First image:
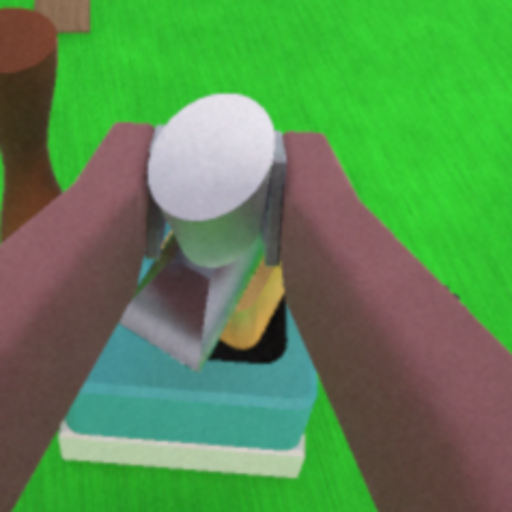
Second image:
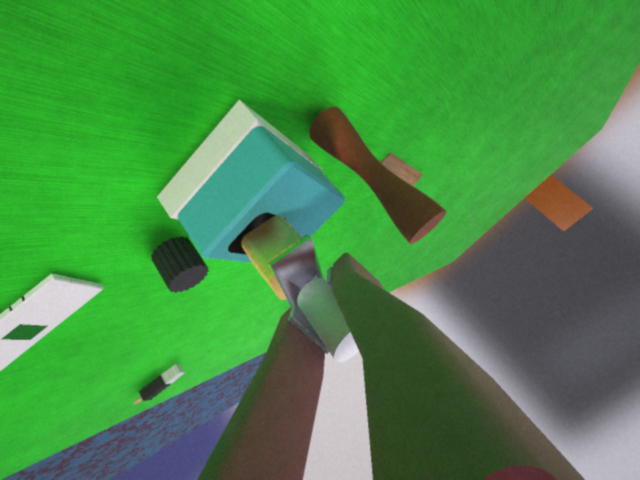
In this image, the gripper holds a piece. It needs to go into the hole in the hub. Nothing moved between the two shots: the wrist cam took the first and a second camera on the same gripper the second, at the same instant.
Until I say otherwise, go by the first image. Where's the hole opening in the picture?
(231, 307)
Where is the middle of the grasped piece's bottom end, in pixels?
(230, 288)
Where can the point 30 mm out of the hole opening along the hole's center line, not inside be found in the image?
(243, 231)
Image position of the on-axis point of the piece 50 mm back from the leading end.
(216, 187)
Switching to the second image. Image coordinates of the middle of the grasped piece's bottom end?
(266, 239)
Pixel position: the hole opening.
(258, 235)
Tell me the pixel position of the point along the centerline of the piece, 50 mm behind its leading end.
(334, 318)
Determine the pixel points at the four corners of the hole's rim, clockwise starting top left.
(261, 210), (290, 220), (255, 255), (222, 251)
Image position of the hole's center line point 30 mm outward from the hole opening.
(297, 286)
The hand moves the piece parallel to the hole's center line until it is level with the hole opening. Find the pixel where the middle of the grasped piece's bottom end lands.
(263, 235)
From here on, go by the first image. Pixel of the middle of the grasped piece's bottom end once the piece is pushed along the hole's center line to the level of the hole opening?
(229, 294)
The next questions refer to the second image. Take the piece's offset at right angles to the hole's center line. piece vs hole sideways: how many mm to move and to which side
1.6 mm, left
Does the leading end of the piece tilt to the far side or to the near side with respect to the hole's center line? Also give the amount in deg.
Far side, 13 degrees
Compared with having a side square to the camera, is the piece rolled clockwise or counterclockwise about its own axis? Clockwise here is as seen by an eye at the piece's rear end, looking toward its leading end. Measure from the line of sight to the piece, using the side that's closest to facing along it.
Clockwise
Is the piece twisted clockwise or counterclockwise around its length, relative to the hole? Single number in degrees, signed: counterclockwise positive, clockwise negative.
-28
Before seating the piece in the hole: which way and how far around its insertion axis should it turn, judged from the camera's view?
counterclockwise 28°
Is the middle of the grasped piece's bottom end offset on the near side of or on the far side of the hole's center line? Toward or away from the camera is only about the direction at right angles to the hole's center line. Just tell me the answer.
Far side
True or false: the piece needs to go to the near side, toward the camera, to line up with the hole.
True
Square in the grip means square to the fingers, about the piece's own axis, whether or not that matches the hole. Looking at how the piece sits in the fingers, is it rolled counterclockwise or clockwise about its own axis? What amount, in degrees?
Clockwise, 28 degrees
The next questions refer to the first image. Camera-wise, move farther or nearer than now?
Nearer
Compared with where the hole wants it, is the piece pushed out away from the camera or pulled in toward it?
Pushed out
